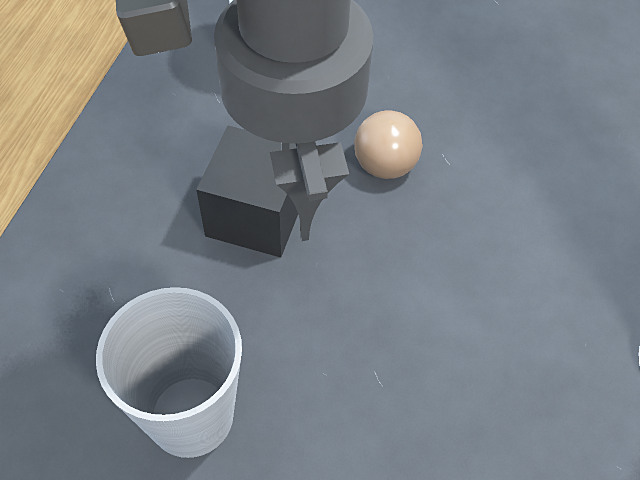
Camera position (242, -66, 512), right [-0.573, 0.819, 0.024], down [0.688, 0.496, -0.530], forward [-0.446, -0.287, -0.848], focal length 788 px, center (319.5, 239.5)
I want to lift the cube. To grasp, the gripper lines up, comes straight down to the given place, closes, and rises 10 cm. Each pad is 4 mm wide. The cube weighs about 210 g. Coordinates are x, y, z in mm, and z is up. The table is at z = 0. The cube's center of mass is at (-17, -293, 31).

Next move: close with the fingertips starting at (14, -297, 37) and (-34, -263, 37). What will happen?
A finger hits the cube on the way in.

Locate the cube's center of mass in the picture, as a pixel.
(254, 192)
